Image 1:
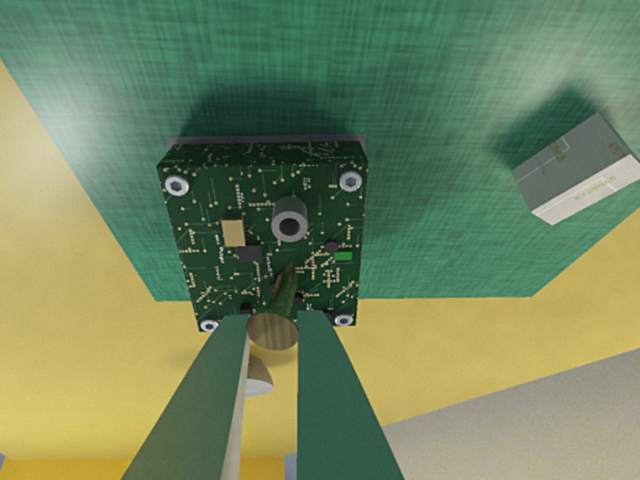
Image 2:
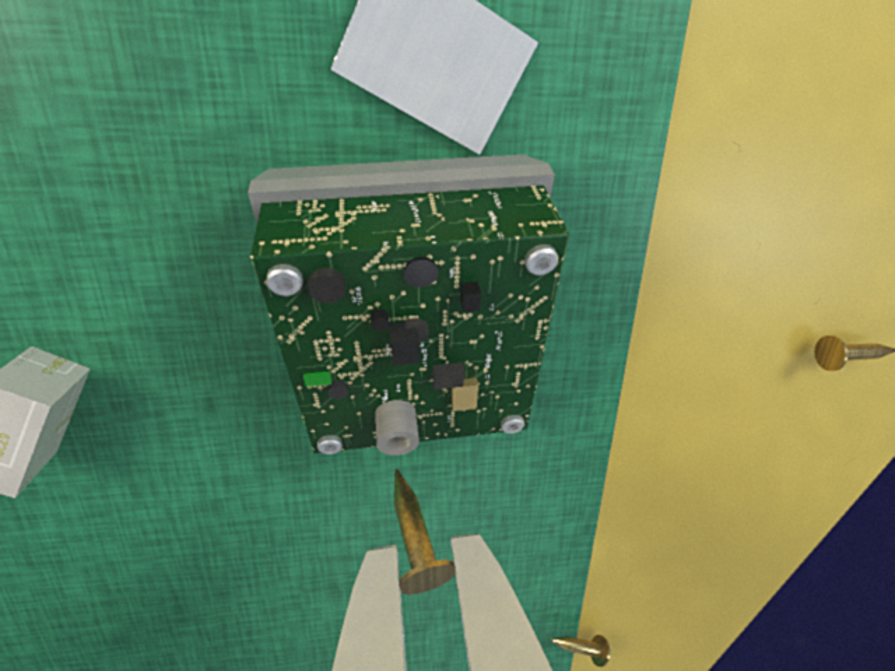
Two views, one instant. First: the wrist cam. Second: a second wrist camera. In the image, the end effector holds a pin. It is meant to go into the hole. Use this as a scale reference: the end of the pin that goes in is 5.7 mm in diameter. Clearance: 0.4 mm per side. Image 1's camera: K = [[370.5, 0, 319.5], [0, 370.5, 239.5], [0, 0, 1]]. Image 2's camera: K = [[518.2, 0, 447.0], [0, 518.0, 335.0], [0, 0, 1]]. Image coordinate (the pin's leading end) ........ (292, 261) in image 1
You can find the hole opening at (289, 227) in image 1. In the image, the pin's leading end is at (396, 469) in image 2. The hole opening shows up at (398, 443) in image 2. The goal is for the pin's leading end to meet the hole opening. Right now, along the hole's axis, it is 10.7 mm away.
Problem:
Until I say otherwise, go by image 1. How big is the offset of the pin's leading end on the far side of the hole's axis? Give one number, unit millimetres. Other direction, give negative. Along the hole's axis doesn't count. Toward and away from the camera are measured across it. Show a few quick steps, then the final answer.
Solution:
Image 1: tip at (292, 261), hole at (289, 227)
Image 2: tip at (396, 469), hole at (398, 443)
Let g be the gap along the axis, d the offset away from image 1's camera, and s the offset to the right in image 1
s ≈ 1.2 mm
In image 1 it looks 10.1 mm out along the axis: 0.52 g + 0.85 d - 0.01 s = 10.1
In image 2 it looks 6.1 mm out along the axis: 0.84 g - 0.54 d - 0.03 s = 6.1
Solving: g = 10.7 mm, d = 5.3 mm
So: 5.3
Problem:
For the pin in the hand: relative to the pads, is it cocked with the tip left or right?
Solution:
Right
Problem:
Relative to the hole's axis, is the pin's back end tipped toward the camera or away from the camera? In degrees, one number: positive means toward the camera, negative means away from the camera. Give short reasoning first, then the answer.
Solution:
Tip at (292, 261)
20 mm back along its center line: (278, 311)
If it were straight, that would be at (292, 310)
The difference has a component of 1.4 px away from the camera
At about 2.96 px/mm, that's 1.4 / 2.96 = 0.5 mm
Its back end leans asin(0.5 / 20) = 1° that way, so its tip points toward the camera
So: -1
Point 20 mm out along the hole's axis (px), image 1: (288, 267)
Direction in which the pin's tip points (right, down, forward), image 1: [0.12, -0.56, 0.82]
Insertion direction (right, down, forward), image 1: [-0.05, -0.55, 0.83]
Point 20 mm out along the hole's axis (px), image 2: (404, 516)
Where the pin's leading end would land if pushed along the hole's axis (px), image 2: (393, 432)
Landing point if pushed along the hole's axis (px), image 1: (293, 241)
